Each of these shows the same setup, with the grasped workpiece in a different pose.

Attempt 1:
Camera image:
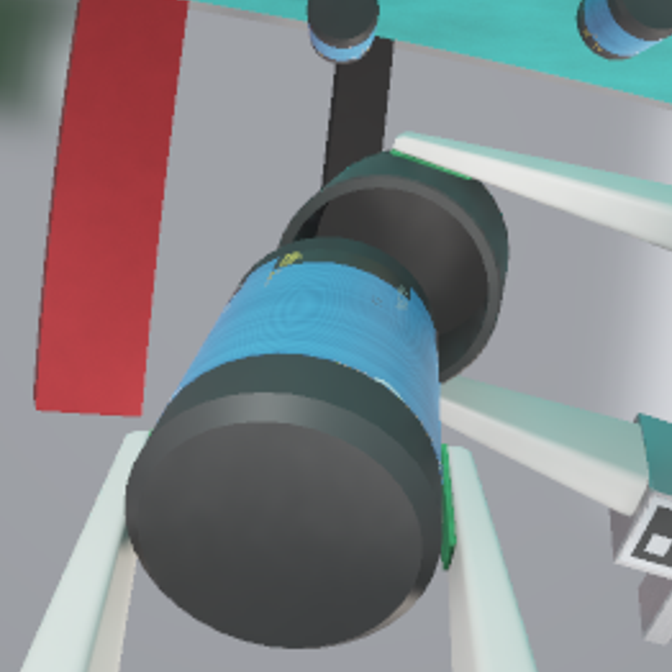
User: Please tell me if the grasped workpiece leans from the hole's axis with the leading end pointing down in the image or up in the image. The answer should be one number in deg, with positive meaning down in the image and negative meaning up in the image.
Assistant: -1

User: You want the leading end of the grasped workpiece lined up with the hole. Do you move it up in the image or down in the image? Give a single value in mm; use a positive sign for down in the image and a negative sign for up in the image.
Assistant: -4.2

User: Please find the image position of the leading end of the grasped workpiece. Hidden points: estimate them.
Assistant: x=331, y=333

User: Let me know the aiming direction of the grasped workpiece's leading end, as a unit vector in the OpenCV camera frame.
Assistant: [0.11, -0.24, 0.96]

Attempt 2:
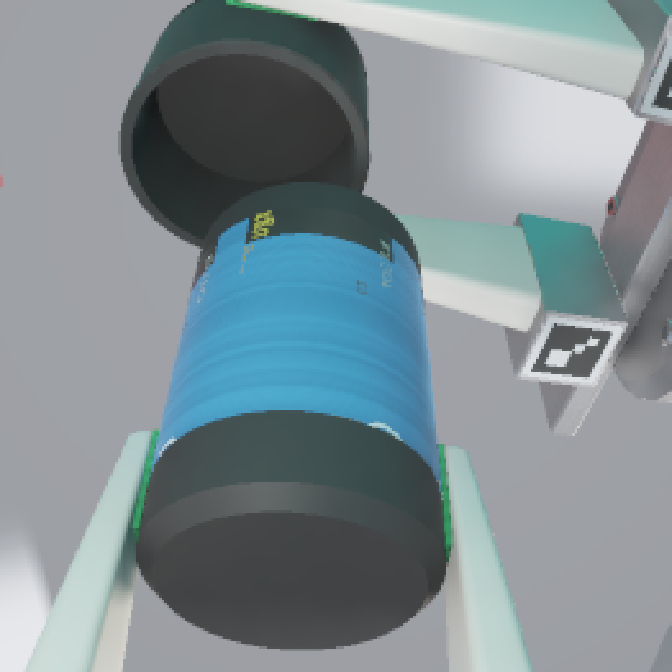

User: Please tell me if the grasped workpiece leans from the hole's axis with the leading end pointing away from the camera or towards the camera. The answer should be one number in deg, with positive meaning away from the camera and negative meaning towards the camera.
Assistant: 0

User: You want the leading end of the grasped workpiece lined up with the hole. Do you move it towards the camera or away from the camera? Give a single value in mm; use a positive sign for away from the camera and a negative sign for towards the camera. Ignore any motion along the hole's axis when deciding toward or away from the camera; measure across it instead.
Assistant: -11.4

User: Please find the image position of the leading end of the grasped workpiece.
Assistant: x=309, y=267

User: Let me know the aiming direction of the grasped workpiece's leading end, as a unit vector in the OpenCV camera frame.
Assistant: [0.03, -0.55, 0.83]

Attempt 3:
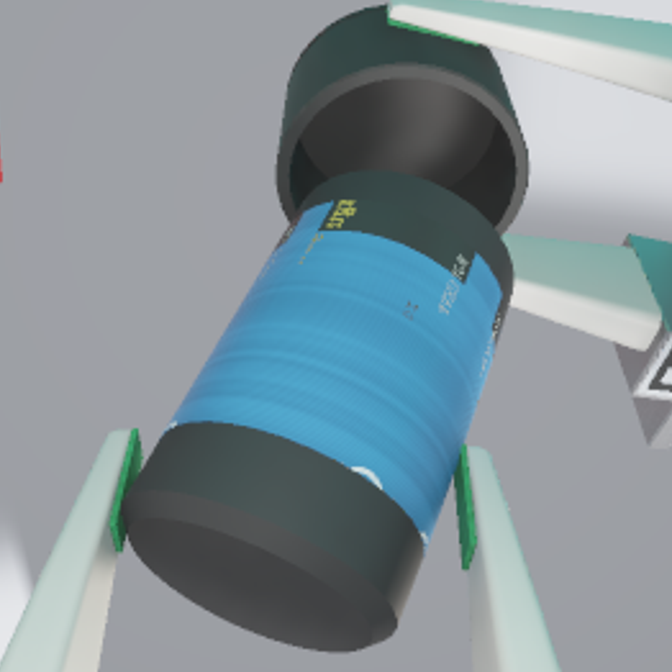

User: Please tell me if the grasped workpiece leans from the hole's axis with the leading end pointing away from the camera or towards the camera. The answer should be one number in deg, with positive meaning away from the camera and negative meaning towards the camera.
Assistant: -6

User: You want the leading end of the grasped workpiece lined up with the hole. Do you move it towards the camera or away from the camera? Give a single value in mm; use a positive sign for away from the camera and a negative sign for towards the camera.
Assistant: -5.4

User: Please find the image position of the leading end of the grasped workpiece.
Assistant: x=405, y=252

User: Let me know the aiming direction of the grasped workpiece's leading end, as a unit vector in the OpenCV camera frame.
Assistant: [0.37, -0.63, 0.69]

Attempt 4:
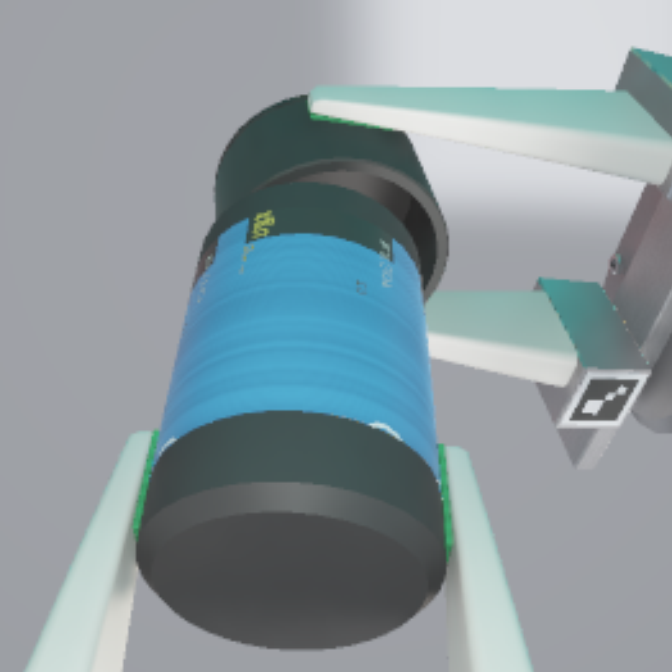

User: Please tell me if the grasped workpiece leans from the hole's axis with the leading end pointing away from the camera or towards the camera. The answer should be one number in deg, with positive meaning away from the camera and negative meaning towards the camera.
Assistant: 0

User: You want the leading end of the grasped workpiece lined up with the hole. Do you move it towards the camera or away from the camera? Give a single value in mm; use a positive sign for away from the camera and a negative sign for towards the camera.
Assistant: 7.2

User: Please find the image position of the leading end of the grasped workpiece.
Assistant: x=309, y=267

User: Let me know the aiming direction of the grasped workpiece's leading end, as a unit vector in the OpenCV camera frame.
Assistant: [0.03, -0.55, 0.83]

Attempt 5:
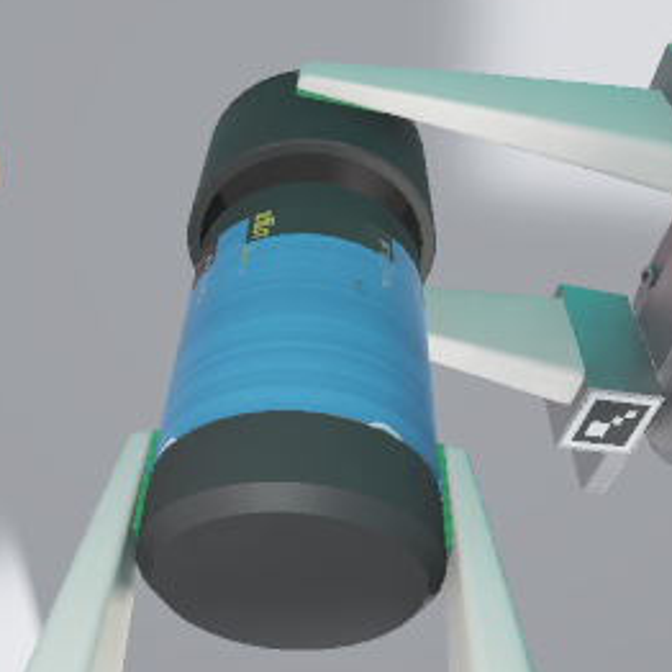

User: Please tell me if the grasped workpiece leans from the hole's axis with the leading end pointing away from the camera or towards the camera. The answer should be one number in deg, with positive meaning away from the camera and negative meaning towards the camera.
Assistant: 0

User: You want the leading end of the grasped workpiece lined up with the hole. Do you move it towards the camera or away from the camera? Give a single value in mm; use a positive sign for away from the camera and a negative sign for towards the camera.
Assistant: 0.0

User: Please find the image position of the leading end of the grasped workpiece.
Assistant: x=309, y=267

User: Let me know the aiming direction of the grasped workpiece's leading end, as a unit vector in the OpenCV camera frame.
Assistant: [0.03, -0.55, 0.83]

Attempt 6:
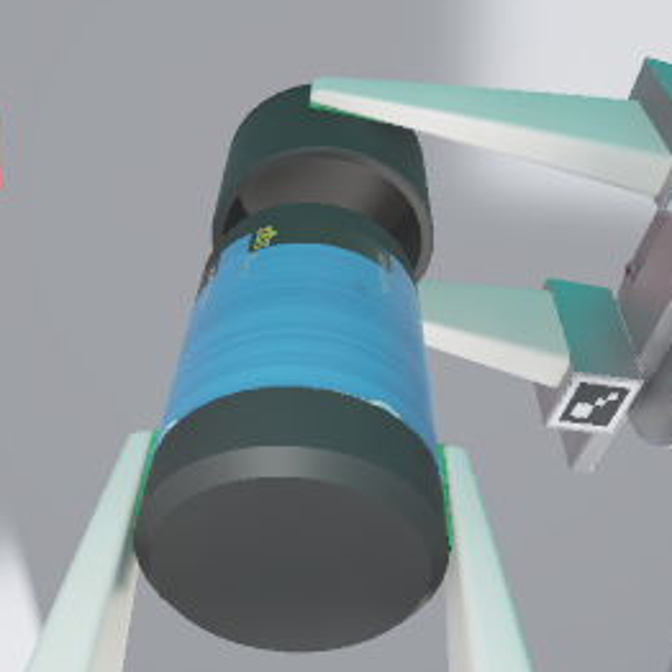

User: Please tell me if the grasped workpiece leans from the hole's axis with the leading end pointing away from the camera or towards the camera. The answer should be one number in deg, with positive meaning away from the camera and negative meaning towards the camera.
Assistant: 8

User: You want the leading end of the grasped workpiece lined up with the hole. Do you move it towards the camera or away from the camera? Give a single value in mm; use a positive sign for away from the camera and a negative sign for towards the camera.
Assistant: 4.1

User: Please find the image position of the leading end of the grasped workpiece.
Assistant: x=309, y=292

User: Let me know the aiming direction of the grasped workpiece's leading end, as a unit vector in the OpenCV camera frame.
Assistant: [0.03, -0.43, 0.90]

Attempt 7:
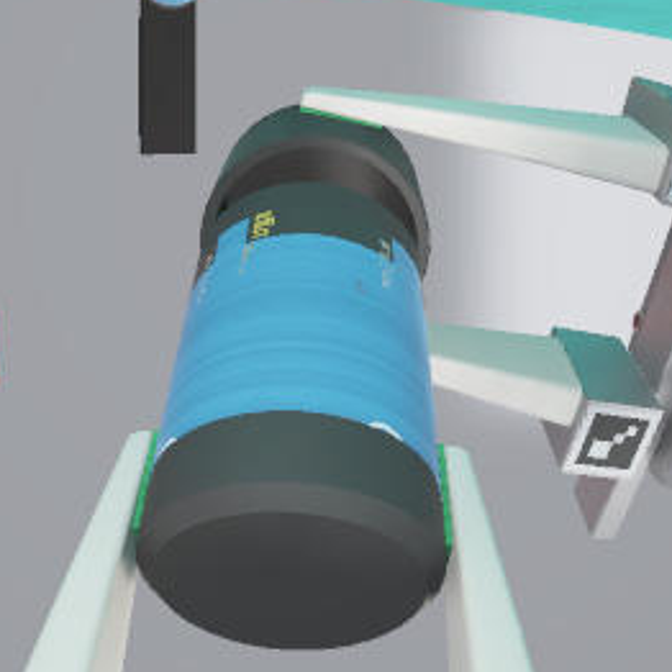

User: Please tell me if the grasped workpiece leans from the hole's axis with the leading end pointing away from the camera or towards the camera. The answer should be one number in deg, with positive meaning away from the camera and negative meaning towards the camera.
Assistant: -14

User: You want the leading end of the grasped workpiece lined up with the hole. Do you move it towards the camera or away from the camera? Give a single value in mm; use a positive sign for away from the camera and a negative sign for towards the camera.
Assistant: 2.5

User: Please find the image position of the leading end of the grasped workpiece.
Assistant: x=309, y=267

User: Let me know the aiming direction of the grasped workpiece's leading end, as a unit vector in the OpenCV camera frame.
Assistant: [0.03, -0.55, 0.83]
